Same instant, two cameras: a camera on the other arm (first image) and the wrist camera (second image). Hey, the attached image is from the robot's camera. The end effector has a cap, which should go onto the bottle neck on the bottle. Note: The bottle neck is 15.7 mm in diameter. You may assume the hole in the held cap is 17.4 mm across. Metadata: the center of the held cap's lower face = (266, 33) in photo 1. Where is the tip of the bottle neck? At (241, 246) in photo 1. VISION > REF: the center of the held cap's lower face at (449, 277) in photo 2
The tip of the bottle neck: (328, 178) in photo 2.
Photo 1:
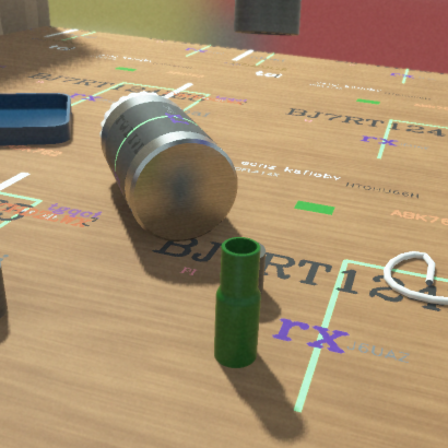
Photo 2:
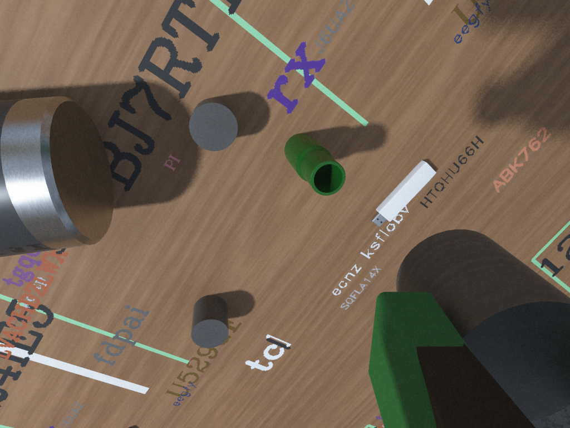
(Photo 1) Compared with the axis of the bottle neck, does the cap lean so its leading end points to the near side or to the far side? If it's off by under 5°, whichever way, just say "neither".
Near side
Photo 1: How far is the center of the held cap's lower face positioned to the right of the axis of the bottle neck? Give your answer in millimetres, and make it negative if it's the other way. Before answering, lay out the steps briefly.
Leading end at (266, 33), bottle neck at (241, 246)
Gap along the axis ≈ 82.4 mm
Pushed straight on, it lands at (253, 245)
Its miss has a component of 11.9 px right
Scale that way ≈ 2.5 px/mm
Offset = 11.9 / 2.5 = 4.8 mm
Answer: 4.8
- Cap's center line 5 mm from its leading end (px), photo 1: (267, 18)
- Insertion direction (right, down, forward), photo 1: [-0.06, 0.90, 0.43]
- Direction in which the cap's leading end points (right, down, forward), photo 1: [-0.05, 0.97, 0.25]
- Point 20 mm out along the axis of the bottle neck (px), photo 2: (344, 194)
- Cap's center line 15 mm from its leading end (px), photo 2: (490, 326)
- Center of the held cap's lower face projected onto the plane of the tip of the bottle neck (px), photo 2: (330, 167)
